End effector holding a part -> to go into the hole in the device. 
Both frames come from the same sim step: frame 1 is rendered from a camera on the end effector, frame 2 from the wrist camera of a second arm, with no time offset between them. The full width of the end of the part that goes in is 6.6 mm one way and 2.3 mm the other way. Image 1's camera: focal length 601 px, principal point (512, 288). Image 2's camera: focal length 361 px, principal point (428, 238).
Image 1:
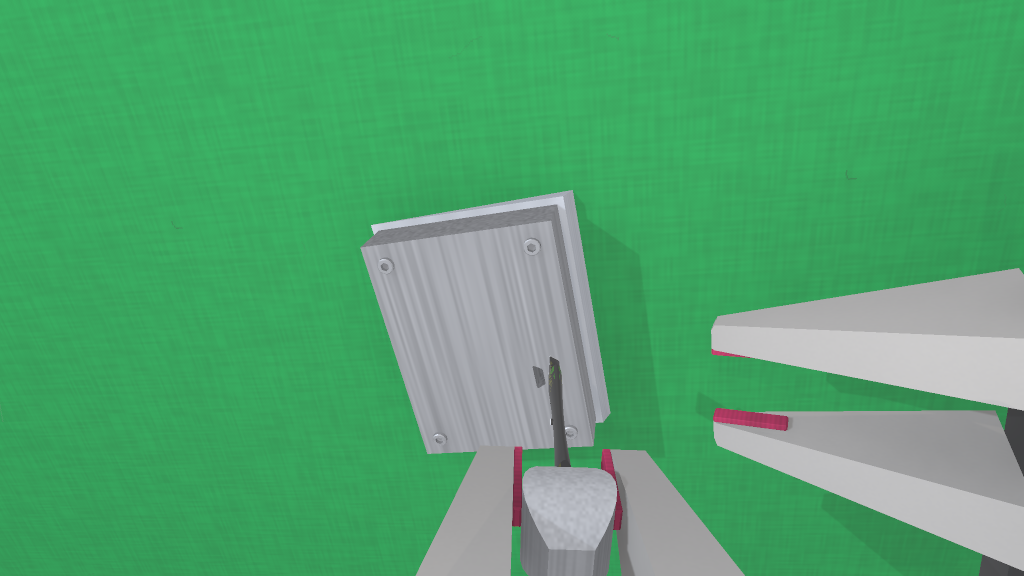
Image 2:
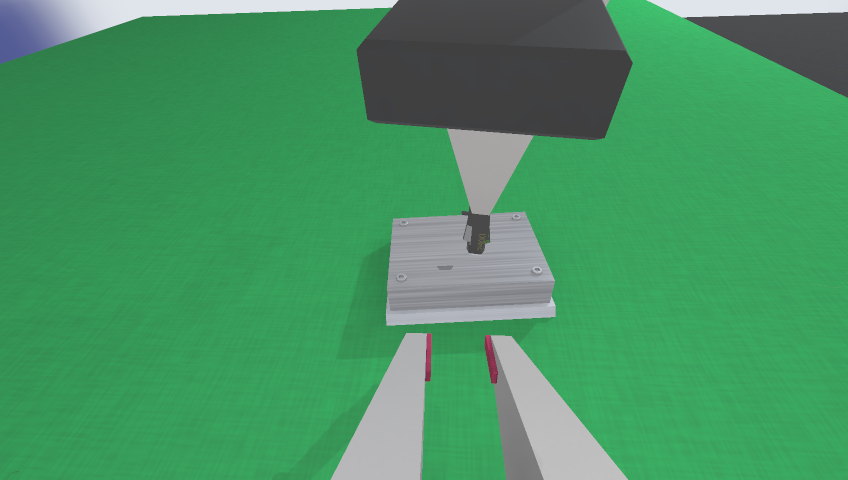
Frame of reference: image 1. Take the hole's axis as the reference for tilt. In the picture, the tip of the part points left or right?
left

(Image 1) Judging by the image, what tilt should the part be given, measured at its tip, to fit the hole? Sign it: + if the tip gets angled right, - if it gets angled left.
8°

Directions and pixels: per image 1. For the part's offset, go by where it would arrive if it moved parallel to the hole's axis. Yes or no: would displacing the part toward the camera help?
No

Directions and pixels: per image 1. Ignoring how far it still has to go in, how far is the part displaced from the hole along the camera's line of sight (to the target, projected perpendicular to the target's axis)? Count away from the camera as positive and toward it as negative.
-13 mm

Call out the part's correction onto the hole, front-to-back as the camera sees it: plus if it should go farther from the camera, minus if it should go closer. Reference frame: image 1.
+13 mm

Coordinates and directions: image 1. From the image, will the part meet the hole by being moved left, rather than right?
Yes

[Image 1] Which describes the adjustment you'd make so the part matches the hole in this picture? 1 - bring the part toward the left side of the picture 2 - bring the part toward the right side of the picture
1

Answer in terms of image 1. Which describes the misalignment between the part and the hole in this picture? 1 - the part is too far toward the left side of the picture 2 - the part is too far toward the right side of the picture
2

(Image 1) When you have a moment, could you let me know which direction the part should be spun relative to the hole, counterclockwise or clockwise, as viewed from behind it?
Counterclockwise

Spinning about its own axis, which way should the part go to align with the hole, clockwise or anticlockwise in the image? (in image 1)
It should go anticlockwise.

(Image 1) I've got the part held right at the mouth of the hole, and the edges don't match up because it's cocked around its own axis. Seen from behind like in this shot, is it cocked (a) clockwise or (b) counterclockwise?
a

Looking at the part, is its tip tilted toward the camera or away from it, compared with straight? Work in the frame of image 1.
away

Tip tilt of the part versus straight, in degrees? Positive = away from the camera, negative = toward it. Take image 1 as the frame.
+4°

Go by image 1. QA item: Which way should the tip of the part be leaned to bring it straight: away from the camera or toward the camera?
The tip should be leaned 4° toward the camera.
